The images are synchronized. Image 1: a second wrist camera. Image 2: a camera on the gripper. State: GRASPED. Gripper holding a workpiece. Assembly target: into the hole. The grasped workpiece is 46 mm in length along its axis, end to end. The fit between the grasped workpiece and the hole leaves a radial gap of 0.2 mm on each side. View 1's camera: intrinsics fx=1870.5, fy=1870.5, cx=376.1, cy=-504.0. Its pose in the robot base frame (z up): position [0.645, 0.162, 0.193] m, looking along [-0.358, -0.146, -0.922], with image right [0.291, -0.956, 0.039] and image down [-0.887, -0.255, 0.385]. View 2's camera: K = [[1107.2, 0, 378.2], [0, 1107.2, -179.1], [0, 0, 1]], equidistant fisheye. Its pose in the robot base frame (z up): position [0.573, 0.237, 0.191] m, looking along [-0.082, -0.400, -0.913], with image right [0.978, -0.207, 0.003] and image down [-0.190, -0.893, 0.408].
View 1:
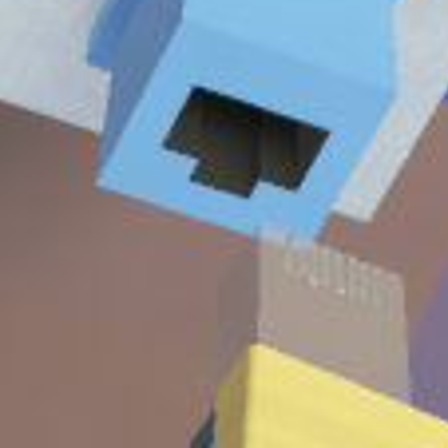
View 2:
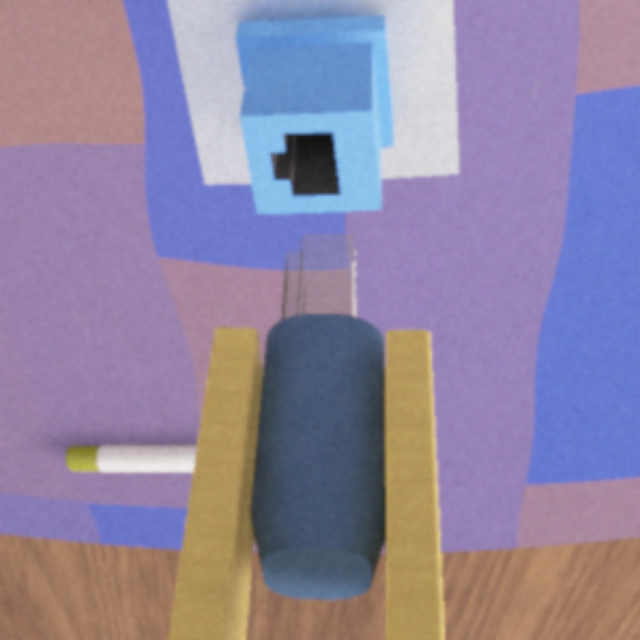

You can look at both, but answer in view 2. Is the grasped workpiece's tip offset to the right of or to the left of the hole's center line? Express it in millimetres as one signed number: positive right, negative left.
3.1

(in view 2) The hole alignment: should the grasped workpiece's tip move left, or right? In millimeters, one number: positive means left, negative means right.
3.1

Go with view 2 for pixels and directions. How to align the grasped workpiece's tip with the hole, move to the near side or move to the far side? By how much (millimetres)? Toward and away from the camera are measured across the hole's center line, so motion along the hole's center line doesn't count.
Near side, 4.1 mm

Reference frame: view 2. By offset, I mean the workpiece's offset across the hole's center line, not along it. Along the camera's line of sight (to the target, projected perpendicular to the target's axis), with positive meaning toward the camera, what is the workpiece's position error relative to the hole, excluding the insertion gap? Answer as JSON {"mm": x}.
{"mm": -4.1}

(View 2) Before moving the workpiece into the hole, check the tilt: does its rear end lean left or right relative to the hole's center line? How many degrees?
0 degrees

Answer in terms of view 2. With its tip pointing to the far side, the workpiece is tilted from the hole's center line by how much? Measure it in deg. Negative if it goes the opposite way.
0

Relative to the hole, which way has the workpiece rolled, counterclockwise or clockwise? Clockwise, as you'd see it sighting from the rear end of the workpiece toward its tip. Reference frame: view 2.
Clockwise

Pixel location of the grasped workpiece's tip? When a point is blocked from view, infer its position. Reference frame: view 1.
[310, 277]

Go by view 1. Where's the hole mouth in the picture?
[246, 139]

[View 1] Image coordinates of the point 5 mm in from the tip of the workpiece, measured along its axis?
[311, 332]

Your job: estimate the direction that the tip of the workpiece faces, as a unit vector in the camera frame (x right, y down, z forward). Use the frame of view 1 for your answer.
[-0.04, -0.39, 0.92]

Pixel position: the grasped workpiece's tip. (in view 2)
[329, 263]

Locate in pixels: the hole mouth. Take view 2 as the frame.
[312, 165]

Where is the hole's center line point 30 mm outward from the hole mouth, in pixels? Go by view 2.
[301, 329]

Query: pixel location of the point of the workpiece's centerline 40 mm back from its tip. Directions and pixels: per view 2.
[318, 526]

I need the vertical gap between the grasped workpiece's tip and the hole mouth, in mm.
14.9 mm

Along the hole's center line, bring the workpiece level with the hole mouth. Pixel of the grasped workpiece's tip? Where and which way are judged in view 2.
[333, 187]

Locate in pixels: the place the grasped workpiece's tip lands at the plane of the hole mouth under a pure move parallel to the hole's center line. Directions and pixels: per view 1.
[309, 134]
